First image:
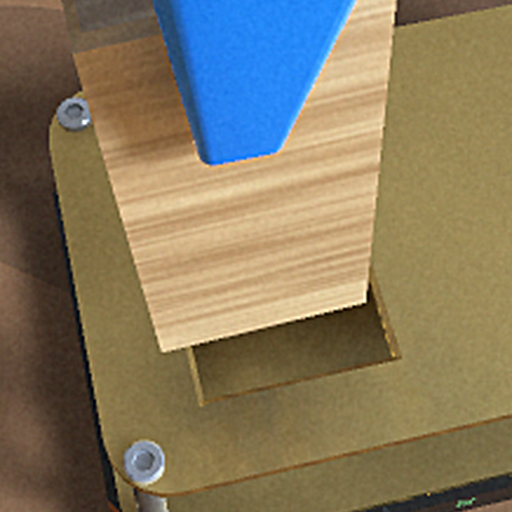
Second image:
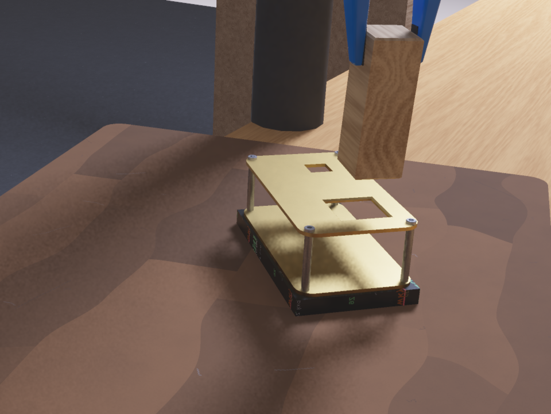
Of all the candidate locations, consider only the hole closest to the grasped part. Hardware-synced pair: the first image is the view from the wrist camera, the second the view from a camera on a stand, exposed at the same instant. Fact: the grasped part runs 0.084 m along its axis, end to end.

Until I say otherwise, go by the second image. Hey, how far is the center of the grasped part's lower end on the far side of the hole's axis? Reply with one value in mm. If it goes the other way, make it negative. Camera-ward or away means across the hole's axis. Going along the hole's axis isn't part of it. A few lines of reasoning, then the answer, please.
The second image: leading end at [368, 169], hole at [356, 208]
The first image: leading end at [240, 236], hole at [275, 286]
Let g be the gap along the axis, d the offset away from the second image's camera, and s the offset to the right in the second image
s ≈ 4.9 mm
In the second image it looks 23.2 mm out along the axis: 0.93 g + 0.37 d = 23.2
In the first image it looks -5.8 mm across the axis (right is positive): 1.0 d - 0.09 s = -5.8
Solving: g = 27.1 mm, d = -5.4 mm
Answer: -5.4
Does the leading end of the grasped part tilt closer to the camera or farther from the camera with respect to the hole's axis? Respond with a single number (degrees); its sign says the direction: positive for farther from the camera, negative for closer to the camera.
3
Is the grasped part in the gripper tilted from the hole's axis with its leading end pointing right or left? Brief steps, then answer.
Leading end at [368, 169]
50 mm back along its center line: [380, 89]
If it were straight, that would be at [376, 87]
The difference has a component of 4.1 px right
At about 1.76 px/mm, that's 4.1 / 1.76 = 2.3 mm
Its tail end leans asin(2.3 / 50) = 3° that way, so its leading end points left
Answer: left
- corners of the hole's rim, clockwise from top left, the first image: [163, 222], [340, 184], [394, 354], [203, 398]
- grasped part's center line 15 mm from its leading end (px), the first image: [235, 193]
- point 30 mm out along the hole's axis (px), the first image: [282, 204]
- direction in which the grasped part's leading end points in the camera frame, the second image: [-0.09, 0.90, 0.43]
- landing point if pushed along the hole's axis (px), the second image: [364, 212]
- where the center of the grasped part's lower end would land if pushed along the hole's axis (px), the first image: [238, 307]
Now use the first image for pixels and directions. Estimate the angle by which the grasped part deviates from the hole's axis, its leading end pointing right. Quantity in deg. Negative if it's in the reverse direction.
3
